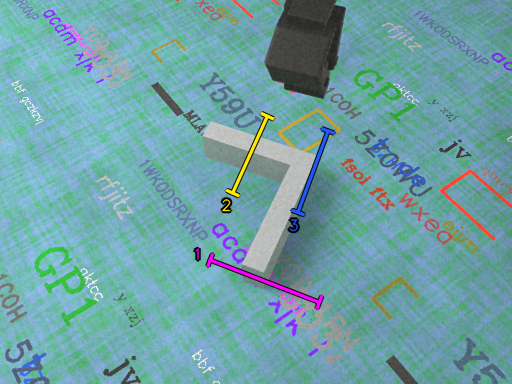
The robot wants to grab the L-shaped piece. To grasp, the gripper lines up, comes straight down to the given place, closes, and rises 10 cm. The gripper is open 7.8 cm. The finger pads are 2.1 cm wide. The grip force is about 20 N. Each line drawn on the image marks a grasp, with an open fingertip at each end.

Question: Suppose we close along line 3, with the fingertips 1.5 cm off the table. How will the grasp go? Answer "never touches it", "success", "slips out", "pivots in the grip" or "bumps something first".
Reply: bumps something first
